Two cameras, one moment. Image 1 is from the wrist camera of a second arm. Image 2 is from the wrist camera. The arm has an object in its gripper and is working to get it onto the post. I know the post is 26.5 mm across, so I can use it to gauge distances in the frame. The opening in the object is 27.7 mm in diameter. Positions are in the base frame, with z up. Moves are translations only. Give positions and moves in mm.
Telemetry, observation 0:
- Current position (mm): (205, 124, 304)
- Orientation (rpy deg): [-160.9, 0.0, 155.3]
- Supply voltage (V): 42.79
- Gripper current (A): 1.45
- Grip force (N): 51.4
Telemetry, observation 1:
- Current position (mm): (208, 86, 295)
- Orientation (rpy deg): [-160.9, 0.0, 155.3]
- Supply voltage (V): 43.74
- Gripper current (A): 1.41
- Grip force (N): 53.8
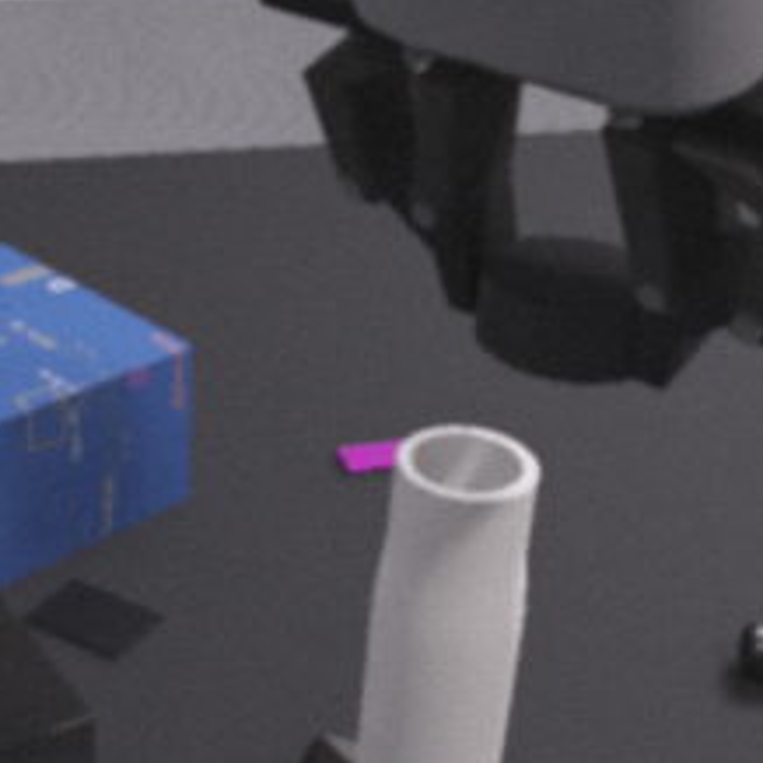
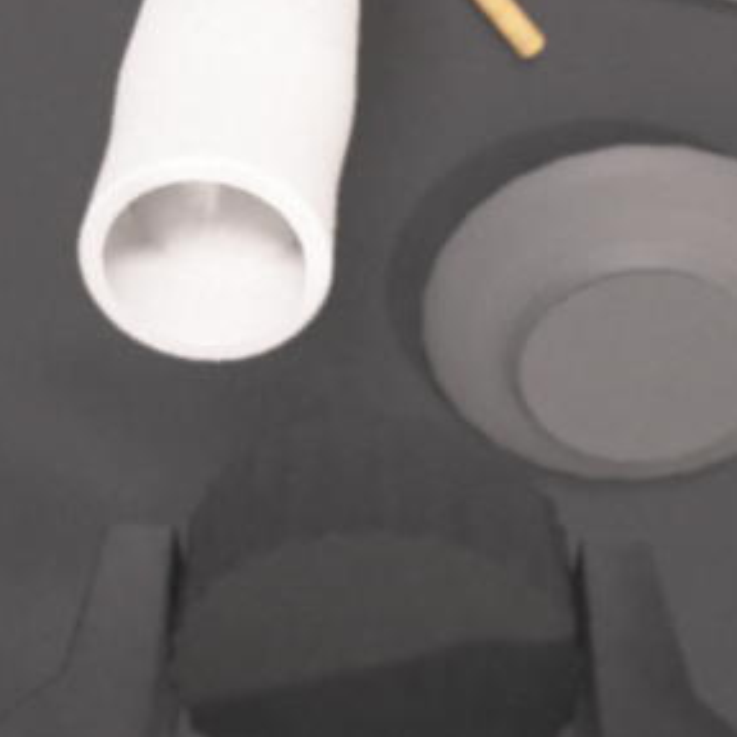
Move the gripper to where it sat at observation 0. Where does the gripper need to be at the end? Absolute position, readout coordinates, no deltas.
(205, 124, 304)
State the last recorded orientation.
[-160.9, 0.0, 155.3]
